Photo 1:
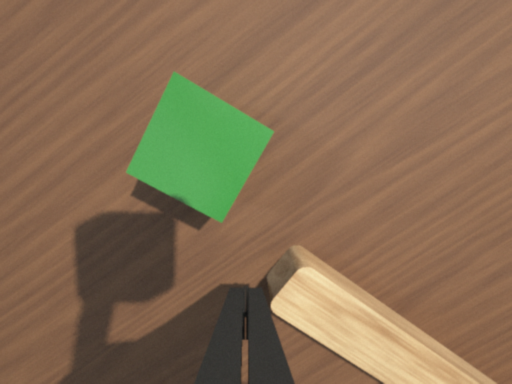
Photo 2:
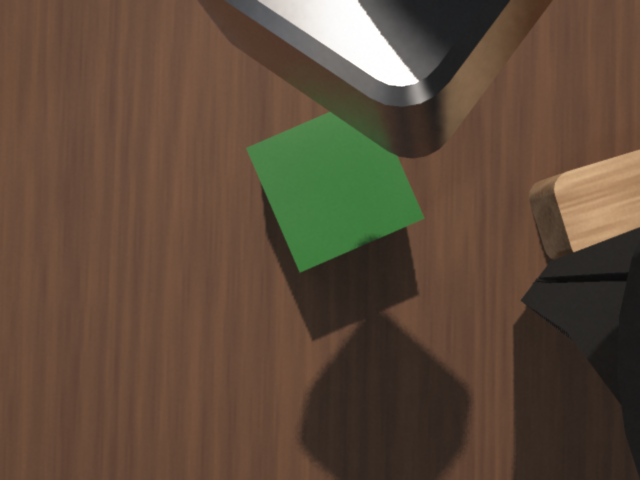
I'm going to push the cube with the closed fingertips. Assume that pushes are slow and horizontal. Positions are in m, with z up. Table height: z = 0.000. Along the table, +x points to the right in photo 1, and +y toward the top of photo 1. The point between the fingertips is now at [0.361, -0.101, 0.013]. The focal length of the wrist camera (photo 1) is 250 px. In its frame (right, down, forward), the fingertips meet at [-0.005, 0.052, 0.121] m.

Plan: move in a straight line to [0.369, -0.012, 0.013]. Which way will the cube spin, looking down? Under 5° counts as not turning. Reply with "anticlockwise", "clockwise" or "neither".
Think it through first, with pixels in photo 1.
The push goes from [245, 298] to [262, 105].
In photo 1, it goes mostly up.
The center of mass is at [208, 149].
The push's line passes right of the center of mass.
Pushing up, right of the center of mass, turns it counterclockwise.
Answer: anticlockwise

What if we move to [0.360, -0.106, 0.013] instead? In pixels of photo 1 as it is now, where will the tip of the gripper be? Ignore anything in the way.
[242, 306]
